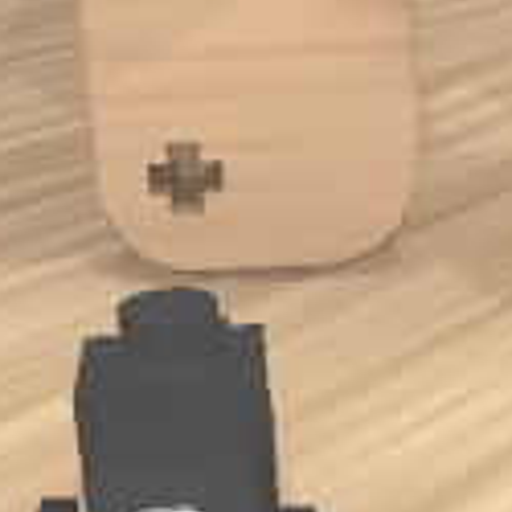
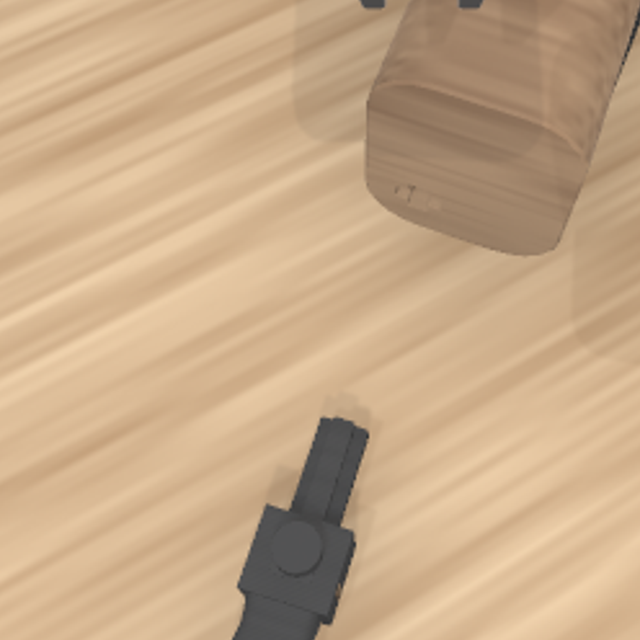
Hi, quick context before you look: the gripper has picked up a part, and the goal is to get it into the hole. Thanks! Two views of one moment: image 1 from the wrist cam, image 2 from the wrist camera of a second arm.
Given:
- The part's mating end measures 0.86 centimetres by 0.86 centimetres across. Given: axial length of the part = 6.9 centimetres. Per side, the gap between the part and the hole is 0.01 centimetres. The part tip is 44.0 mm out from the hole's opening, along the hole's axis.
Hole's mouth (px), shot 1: [185, 178]
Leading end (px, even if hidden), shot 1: [184, 339]
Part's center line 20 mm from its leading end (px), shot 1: [181, 421]
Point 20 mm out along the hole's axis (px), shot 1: [175, 226]
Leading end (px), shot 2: [345, 425]
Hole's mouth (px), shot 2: [418, 198]
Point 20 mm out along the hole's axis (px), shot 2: [382, 292]
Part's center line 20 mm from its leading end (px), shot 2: [307, 539]
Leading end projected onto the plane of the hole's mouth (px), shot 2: [427, 211]
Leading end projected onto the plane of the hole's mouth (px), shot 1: [205, 210]
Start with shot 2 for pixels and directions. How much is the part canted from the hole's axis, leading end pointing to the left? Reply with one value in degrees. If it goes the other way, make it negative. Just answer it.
+2
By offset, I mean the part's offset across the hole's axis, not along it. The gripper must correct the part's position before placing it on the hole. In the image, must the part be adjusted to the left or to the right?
To the left
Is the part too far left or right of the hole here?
right
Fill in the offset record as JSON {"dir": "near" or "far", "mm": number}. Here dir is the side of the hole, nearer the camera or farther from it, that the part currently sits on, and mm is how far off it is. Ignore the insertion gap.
{"dir": "far", "mm": 4}
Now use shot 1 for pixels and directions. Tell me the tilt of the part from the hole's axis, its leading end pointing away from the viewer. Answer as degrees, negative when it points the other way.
+1
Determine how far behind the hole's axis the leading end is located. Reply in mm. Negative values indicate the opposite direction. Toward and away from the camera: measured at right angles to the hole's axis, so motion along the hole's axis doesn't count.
+3
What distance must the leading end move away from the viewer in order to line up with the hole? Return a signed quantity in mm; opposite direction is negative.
-3
